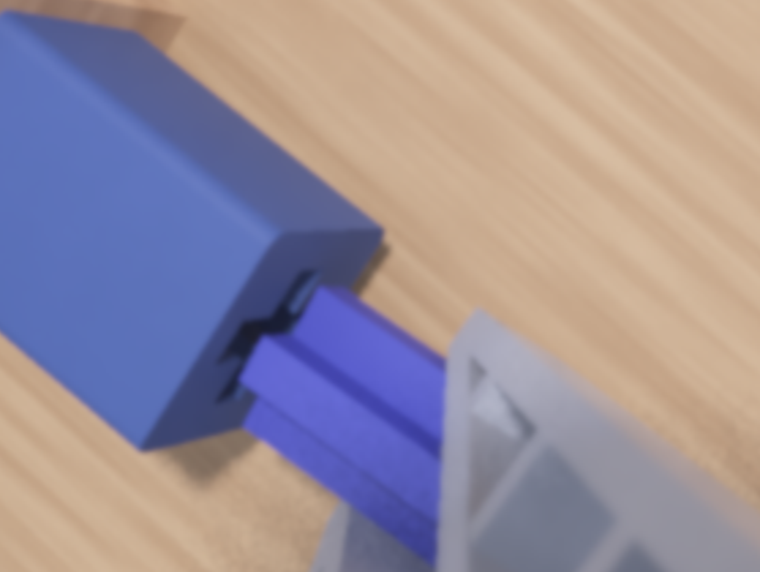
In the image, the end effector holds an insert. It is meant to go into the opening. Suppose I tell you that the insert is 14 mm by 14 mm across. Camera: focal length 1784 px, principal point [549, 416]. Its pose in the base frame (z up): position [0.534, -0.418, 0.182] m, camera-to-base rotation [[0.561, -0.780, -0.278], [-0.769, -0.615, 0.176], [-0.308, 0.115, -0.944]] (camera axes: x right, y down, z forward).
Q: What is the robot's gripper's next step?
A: Swing the insert's back end 3.6° toward the bottom of the picture and 5.7° further from the camera, pivoting on its tip. Then slide it straight in.
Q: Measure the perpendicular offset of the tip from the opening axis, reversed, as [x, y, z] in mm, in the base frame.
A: [0.0, 0.0, 0.0]
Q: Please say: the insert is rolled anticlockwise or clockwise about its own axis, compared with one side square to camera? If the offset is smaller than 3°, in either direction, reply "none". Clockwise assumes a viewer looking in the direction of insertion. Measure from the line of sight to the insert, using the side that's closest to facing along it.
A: Anticlockwise
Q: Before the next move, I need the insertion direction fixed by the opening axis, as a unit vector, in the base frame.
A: [0.00, 1.00, 0.00]
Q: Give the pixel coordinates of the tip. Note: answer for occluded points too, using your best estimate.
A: [293, 356]
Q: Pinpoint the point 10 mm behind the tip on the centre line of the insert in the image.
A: [383, 420]
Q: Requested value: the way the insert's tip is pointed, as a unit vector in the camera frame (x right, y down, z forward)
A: [-0.79, -0.55, 0.27]
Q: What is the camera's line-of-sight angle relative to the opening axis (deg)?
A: 71.3
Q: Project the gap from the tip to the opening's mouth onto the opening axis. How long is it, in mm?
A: 2.8 mm
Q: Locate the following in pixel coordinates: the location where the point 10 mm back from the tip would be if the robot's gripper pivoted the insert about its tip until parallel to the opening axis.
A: [381, 428]
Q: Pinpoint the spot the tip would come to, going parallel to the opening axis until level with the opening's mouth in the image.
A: [268, 336]
